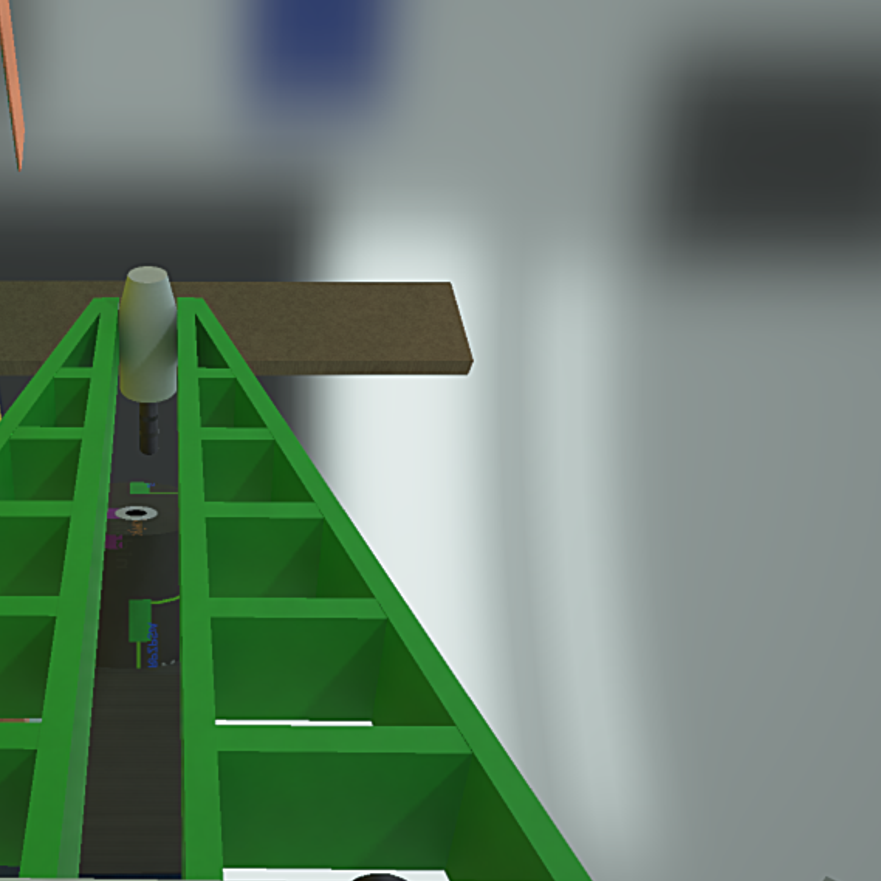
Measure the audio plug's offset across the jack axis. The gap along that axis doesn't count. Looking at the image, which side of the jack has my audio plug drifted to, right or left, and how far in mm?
Right, 2.4 mm
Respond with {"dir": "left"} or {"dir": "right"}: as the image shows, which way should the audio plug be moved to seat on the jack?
{"dir": "left"}
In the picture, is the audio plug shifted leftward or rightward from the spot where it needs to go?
It's shifted rightward.
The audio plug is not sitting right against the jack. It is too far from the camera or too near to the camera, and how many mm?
Too far from the camera, by 1.9 mm.
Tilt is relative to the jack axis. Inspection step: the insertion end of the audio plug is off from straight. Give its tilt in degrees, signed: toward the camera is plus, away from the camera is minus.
-20°
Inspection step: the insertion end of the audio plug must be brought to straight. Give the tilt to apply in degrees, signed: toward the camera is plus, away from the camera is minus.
20°
